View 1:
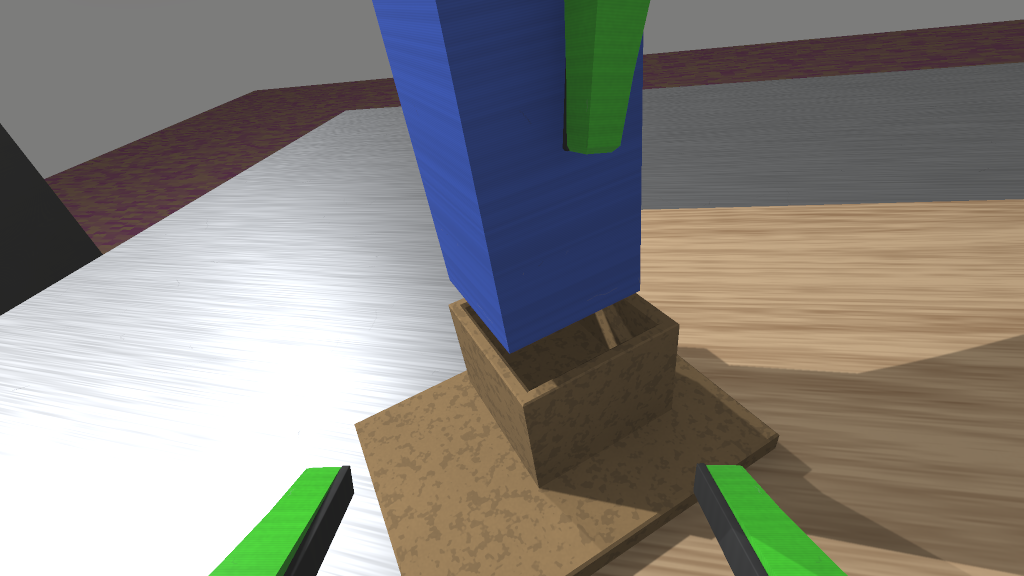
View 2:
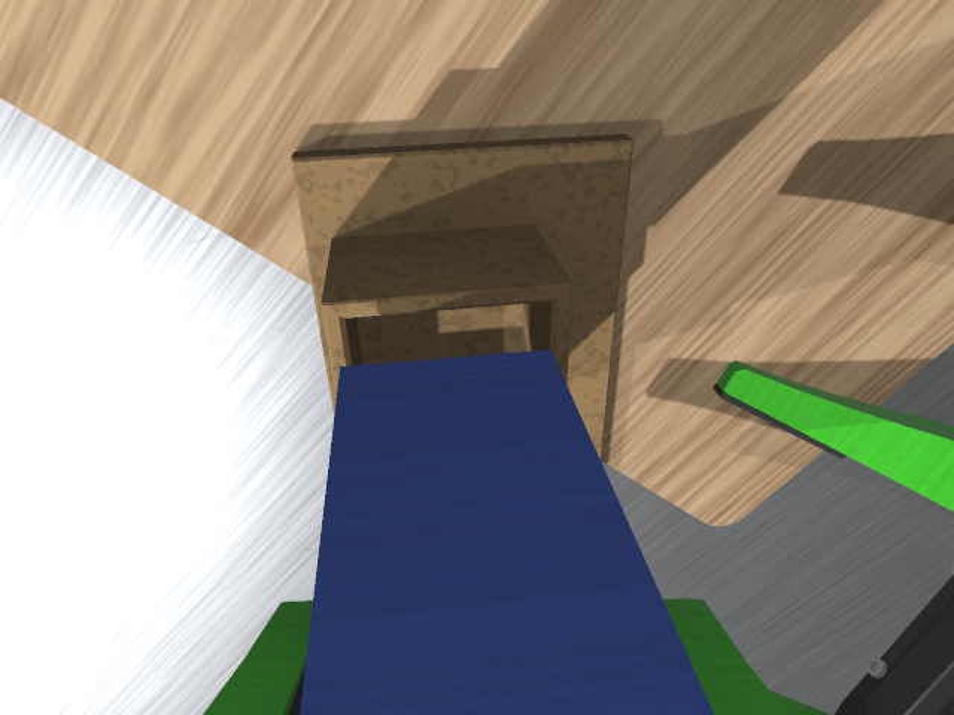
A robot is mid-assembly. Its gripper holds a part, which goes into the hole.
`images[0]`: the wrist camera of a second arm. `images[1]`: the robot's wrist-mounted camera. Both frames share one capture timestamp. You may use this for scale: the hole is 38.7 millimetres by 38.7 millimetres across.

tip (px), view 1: [539, 288]
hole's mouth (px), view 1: [554, 312]
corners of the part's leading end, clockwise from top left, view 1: [456, 283], [558, 241], [633, 294], [512, 352]
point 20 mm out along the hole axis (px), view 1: [547, 251]
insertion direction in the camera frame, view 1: [0.14, 0.80, 0.59]
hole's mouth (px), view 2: [454, 398]
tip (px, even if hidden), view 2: [451, 437]
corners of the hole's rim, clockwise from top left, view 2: [344, 320], [553, 303], [546, 462], [368, 482]
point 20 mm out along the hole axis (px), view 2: [467, 463]
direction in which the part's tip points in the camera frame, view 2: [-0.12, -0.51, 0.85]
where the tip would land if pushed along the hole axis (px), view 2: [446, 411]
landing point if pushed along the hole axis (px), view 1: [542, 313]
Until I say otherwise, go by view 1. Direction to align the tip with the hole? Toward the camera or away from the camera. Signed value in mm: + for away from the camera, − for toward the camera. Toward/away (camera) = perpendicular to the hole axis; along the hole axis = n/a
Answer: 0
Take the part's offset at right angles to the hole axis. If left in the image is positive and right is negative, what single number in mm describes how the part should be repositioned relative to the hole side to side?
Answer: -3 mm
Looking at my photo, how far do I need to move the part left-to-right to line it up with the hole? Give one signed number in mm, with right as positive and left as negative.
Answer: +3 mm
